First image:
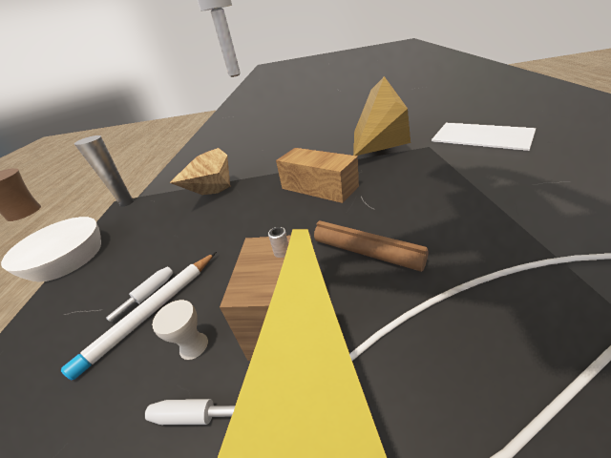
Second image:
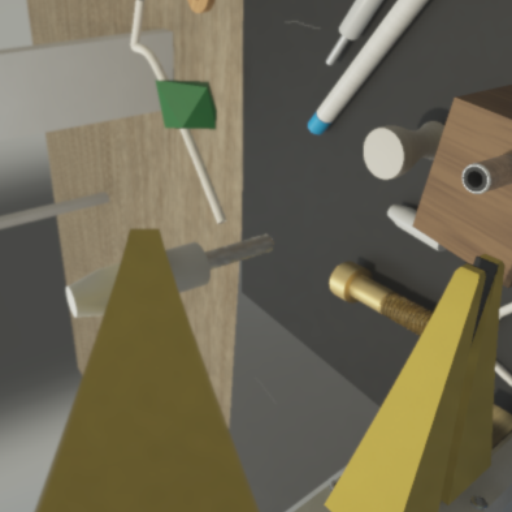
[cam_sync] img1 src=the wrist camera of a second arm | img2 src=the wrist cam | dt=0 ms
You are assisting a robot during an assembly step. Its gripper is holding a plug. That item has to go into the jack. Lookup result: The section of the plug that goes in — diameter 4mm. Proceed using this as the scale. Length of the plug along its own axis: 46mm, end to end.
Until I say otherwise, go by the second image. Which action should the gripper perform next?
It's lined up and straight, so slide it straight in.
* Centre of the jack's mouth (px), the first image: (276, 231)
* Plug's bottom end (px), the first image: (235, 76)
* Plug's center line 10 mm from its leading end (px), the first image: (225, 40)
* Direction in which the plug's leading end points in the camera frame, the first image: [0.15, 0.78, 0.60]
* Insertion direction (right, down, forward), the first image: [0.15, 0.79, 0.60]
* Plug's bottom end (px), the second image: (270, 242)
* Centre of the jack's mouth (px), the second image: (475, 179)
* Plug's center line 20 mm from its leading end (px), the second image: (190, 265)
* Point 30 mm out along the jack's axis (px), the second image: (390, 205)
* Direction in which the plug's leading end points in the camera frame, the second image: [0.90, -0.25, 0.35]
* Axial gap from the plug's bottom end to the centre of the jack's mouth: 66 mm
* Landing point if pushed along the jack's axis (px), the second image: (474, 179)
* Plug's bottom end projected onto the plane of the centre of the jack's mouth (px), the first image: (276, 231)
